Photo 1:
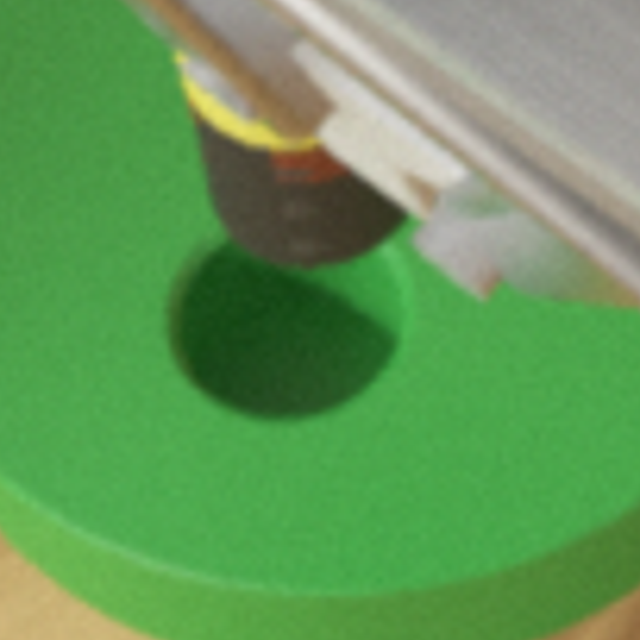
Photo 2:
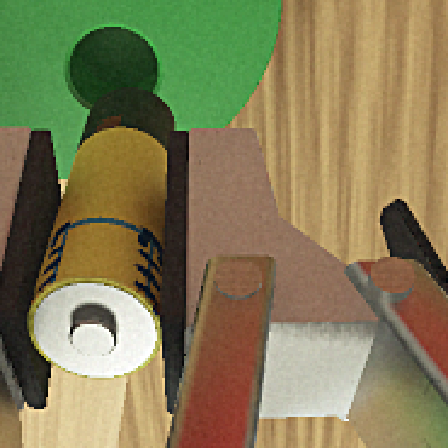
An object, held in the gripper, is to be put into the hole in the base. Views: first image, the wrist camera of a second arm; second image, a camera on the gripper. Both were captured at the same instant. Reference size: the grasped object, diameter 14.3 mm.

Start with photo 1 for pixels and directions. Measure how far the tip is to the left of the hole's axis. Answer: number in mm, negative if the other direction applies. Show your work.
Tip at (315, 179), hole at (290, 310)
Gap along the axis ≈ 24.4 mm
Pushed straight in, it lands at (342, 351)
Its miss has a component of 44.5 px to the right
Scale that way ≈ 13.4 px/mm
Offset = 44.5 / 13.4 = 3.3 mm
=> -3.3
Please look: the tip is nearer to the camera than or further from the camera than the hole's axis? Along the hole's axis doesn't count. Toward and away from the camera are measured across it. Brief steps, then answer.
Photo 1: tip at (315, 179), hole at (290, 310)
Photo 2: tip at (131, 127), hole at (113, 71)
Let g be the gap along the axis, d the offset away from photo 1's camera, and s the offset to the right in photo 1
s ≈ 3.3 mm
In photo 1 it looks 8.3 mm out along the axis: 0.49 g + 0.87 d - 0.01 s = 8.3
In photo 2 it looks 7.8 mm out along the axis: 0.38 g - 0.34 d - 0.86 s = 7.8
Solving: g = 24.3 mm, d = -4.1 mm
=> nearer
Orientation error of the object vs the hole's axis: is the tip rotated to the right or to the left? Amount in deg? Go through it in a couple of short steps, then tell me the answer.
Tip at (315, 179)
10 mm back along its center line: (303, 96)
If it were straight, that would be at (302, 96)
The difference has a component of 0.6 px to the right
At about 15.75 px/mm, that's 0.6 / 15.75 = 0.0 mm
Its rear end leans asin(0.0 / 10) = 0° that way
=> 0°
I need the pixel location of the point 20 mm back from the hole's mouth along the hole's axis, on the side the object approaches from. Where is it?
(264, 169)
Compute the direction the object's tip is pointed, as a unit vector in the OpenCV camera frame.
[0.01, 0.53, 0.85]
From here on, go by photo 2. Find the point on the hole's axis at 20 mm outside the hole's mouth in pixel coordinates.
(100, 115)
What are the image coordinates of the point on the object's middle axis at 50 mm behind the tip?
(94, 332)
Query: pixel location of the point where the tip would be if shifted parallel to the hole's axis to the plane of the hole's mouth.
(141, 71)
